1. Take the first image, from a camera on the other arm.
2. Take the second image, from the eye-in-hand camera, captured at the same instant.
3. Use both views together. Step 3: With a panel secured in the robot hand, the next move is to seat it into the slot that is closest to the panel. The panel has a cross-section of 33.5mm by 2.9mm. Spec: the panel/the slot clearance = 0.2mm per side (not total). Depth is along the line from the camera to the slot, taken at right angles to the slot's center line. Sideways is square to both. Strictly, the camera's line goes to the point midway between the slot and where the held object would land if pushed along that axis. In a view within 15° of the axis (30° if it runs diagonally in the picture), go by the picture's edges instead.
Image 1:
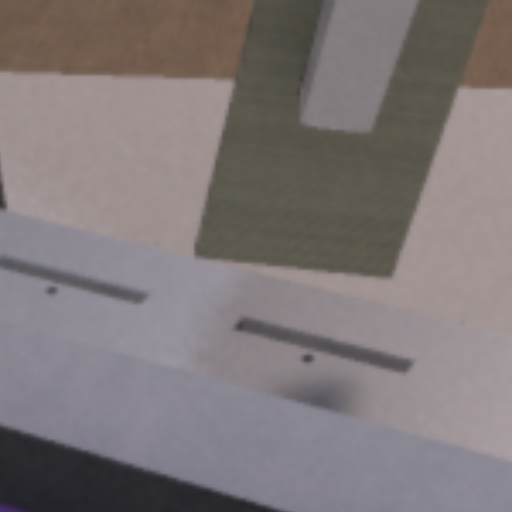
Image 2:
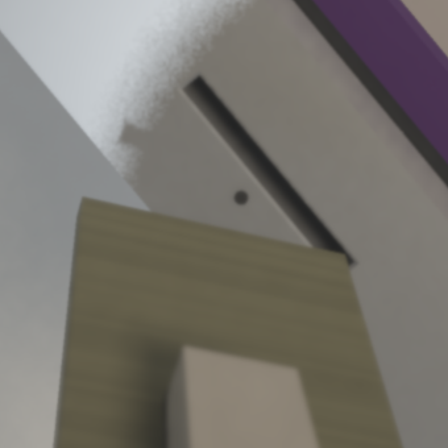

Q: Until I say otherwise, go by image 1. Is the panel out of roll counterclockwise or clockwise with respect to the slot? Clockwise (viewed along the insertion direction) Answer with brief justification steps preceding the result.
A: Across its leading end, its midline runs from [194, 252] to [390, 273]
Matched to the slot, that would run from [208, 217] to [380, 310]
So it's rolled about 33° counterclockwise
Final answer: Counterclockwise
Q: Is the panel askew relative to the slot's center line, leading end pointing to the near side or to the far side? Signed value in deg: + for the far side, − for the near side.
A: 10
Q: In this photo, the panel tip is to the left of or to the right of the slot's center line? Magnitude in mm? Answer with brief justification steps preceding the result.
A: Leading end at [293, 263], slot at [320, 344]
Gap along the axis ≈ 20.1 mm
Pushed straight in, it lands at [301, 360]
Its miss has a component of 20.8 px left
Scale that way ≈ 5.73 px/mm
Offset = 20.8 / 5.73 = 3.6 mm
Final answer: Left, 3.6 mm
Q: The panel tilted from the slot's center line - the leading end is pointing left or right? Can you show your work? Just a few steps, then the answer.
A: Leading end at [293, 263]
20 mm back along its center line: [320, 173]
If it were straight, that would be at [285, 159]
The difference has a component of 33.4 px right
At about 6.25 px/mm, that's 33.4 / 6.25 = 5.3 mm
Its tail end leans asin(5.3 / 20) = 15° that way, so its leading end points left
Final answer: Left
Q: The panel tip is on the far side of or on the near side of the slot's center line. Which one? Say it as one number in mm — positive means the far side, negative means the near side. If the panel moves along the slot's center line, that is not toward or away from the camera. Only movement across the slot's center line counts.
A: -4.3
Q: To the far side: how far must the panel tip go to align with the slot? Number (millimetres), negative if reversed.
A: 4.3
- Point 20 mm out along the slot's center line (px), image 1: [314, 248]
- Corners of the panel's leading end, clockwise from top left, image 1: [194, 246], [389, 268], [391, 279], [195, 258]
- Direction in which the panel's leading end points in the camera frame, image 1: [-0.21, 0.67, 0.71]
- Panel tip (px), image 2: [213, 235]
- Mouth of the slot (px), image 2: [268, 176]
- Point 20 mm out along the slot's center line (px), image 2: [252, 213]
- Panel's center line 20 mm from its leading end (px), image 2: [223, 331]
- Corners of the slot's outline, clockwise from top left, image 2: [181, 89], [199, 75], [354, 262], [336, 276]
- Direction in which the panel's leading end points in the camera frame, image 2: [-0.08, -0.37, 0.93]
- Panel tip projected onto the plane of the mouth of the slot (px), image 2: [233, 194]
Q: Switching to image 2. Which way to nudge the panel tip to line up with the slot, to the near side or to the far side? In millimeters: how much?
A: Near side, 4.6 mm
